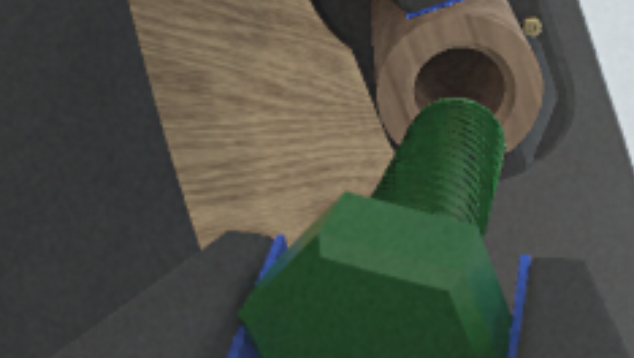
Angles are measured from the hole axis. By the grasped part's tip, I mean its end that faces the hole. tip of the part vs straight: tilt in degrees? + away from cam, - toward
+8.2°
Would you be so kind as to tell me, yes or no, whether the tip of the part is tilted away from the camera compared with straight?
Yes
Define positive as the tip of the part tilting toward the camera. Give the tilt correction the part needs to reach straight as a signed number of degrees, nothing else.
8.2
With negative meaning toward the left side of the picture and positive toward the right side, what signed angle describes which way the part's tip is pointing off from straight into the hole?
+13.2°
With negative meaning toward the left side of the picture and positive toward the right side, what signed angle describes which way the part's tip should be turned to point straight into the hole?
-13.2°
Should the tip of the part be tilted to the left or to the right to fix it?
The tip should be tilted to the left.
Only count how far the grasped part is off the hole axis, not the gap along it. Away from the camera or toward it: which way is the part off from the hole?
toward
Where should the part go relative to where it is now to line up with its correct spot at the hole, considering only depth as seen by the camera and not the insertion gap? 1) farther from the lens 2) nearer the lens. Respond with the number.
1
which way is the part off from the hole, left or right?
left
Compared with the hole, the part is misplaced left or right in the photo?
Left
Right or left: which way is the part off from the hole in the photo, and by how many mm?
Left, 2.5 mm
